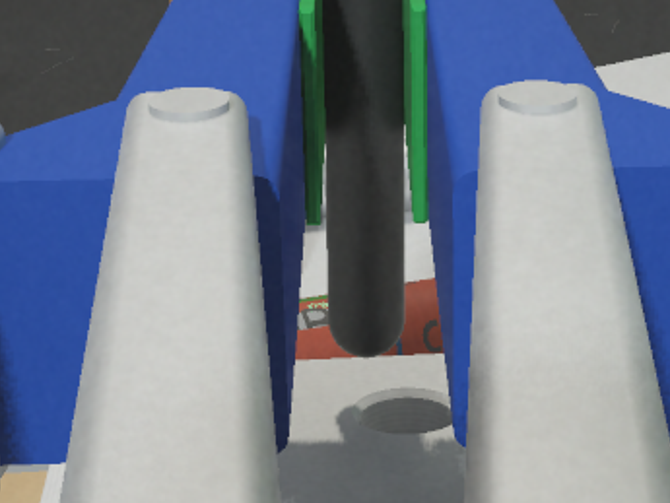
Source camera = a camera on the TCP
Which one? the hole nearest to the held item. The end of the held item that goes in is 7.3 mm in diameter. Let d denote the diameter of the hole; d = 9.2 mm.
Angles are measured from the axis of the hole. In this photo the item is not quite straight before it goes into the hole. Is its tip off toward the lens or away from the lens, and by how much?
Away from the lens, 2°

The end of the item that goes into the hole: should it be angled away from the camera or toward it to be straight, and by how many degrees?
Toward the camera, 2°

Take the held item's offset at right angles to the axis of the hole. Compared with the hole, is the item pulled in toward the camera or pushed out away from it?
Pushed out

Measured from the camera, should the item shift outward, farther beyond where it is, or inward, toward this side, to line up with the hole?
Inward

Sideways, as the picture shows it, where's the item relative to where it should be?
Too far left

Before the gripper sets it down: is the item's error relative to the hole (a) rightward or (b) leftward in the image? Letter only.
b
